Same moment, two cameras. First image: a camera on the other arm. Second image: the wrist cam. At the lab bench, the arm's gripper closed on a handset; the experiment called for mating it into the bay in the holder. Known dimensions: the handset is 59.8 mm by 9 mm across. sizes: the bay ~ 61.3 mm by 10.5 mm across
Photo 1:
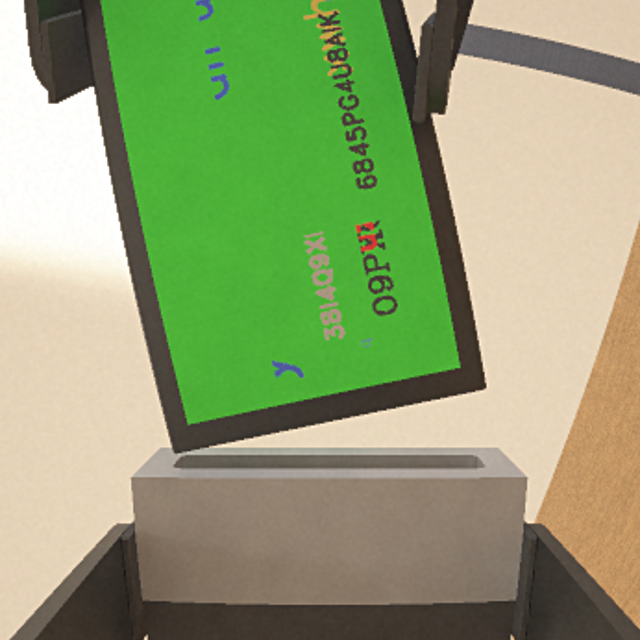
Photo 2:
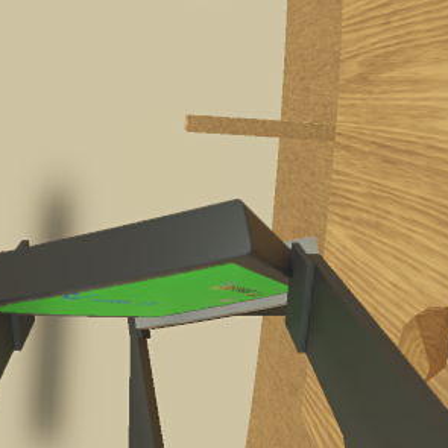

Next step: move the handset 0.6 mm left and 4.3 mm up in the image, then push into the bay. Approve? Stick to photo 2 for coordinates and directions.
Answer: No. Tilt the handset's tail end 12° right, pivoting on its tip. Then make that move, and push it straight in.
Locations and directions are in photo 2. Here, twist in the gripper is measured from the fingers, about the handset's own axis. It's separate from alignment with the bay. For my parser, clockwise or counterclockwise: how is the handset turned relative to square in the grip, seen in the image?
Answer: counterclockwise
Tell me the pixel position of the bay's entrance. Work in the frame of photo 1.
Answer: (329, 461)
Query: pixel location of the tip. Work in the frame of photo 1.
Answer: (328, 417)
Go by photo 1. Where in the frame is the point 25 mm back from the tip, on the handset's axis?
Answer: (300, 286)
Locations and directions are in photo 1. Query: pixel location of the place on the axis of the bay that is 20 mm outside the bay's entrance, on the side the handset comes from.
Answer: (329, 360)
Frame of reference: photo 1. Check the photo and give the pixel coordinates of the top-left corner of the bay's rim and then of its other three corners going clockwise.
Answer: (182, 454), (476, 454), (487, 468), (170, 468)
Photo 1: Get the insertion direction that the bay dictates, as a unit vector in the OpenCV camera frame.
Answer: [0.00, 0.98, 0.21]
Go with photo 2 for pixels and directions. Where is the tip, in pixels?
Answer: (227, 292)
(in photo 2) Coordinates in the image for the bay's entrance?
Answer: (226, 283)
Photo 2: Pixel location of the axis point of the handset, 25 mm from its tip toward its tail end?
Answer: (210, 289)
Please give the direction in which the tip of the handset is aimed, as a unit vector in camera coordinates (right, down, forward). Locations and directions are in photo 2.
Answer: [0.32, 0.25, 0.92]
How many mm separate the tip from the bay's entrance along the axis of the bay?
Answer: 9.8 mm
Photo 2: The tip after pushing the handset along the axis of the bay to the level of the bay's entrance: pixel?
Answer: (228, 294)
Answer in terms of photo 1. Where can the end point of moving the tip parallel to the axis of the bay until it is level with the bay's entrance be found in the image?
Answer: (328, 467)
